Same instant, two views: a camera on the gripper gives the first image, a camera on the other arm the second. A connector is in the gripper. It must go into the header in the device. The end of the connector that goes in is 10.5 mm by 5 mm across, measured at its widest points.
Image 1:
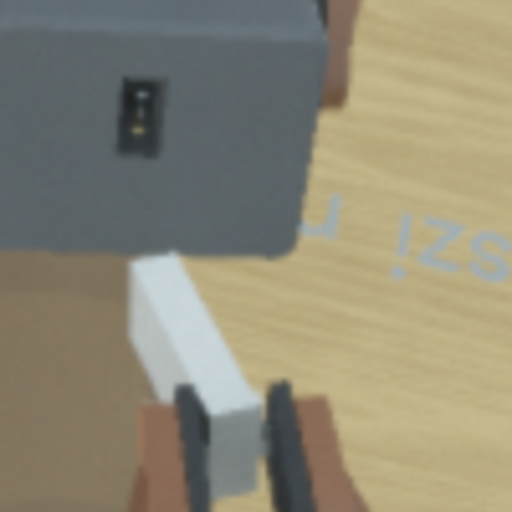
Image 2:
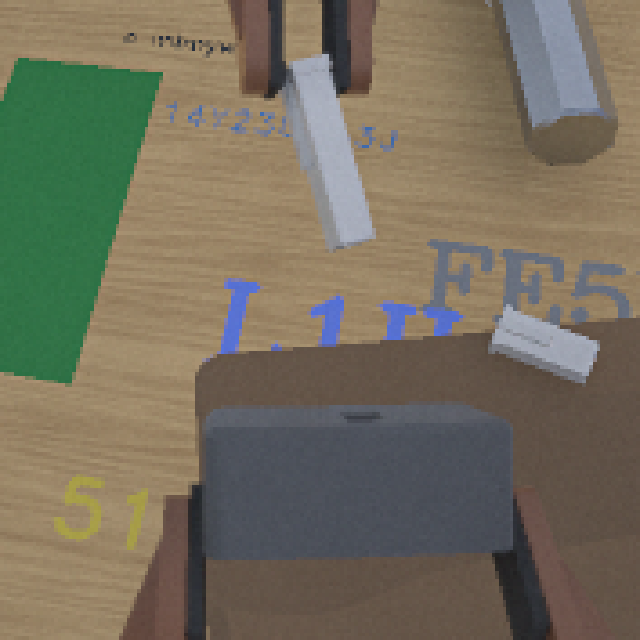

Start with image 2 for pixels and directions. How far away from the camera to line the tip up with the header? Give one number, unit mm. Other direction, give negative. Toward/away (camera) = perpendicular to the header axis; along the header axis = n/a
-8.1

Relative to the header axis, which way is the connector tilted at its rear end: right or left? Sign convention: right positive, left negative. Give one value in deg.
-14

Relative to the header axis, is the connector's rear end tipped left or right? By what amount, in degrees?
Left, 14°
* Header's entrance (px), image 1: (141, 118)
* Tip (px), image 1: (151, 294)
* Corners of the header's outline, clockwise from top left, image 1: (122, 77), (168, 79), (159, 158), (115, 156)
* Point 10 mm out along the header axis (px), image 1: (146, 163)
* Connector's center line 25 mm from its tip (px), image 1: (228, 443)
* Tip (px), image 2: (351, 245)
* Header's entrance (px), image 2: (363, 416)
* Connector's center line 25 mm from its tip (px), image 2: (305, 78)
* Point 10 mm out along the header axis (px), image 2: (362, 343)
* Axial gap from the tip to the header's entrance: 23.8 mm
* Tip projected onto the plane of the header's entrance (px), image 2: (353, 411)
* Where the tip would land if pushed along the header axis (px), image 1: (138, 176)

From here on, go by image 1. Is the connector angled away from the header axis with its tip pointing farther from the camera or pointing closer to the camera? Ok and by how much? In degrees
Closer, 3°
